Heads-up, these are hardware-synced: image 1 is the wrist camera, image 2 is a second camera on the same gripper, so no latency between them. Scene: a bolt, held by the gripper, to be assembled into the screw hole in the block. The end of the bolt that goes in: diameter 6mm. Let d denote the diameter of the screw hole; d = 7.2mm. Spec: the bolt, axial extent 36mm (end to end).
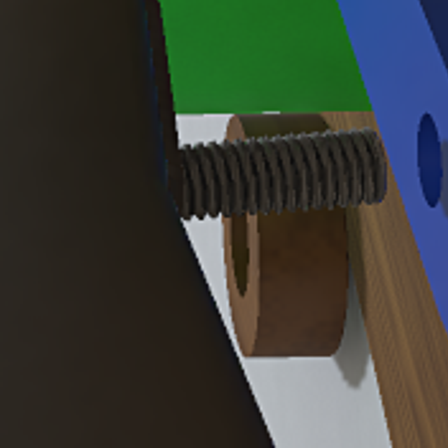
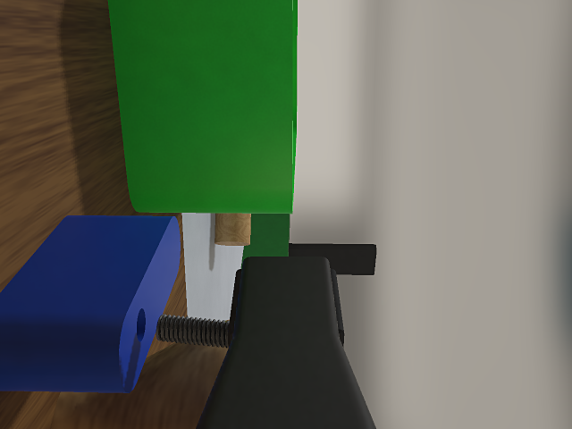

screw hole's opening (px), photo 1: (429, 160)
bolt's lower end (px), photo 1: (374, 165)
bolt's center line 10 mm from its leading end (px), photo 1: (247, 176)
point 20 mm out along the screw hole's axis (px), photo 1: (169, 165)
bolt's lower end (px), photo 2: (160, 327)
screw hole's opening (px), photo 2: (141, 325)
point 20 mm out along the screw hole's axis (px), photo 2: (232, 326)
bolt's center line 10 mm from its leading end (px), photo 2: (205, 332)
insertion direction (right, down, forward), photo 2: [-1.00, -0.01, 0.03]
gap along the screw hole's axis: 4.3 mm
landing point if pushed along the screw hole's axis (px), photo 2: (140, 327)
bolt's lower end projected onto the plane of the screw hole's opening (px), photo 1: (431, 164)

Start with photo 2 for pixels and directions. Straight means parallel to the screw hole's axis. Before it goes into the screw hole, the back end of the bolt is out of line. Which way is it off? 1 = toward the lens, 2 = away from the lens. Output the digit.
1

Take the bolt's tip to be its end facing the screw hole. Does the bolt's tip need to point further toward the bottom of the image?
Yes

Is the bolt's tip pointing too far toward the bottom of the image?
No
